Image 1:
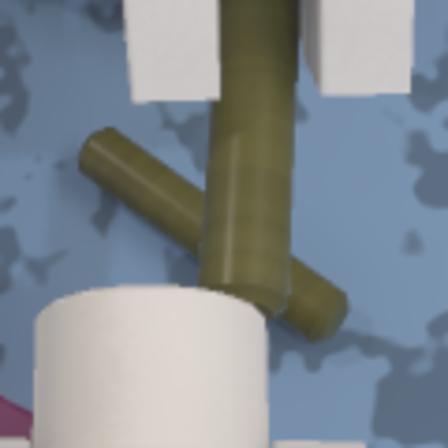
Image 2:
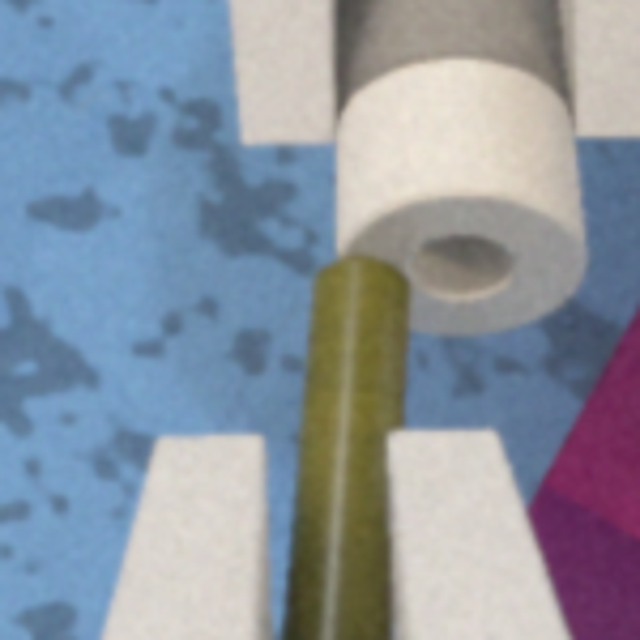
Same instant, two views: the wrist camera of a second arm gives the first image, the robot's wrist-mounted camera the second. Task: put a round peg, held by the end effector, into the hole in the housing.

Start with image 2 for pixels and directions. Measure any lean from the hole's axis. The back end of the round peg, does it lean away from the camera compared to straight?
Yes
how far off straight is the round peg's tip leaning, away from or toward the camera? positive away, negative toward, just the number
-5°
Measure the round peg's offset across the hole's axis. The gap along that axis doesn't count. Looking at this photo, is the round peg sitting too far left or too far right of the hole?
It's sitting too far left.
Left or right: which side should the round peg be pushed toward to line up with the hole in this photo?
right
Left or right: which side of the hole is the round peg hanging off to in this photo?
left
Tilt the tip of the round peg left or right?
Left
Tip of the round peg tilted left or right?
Right
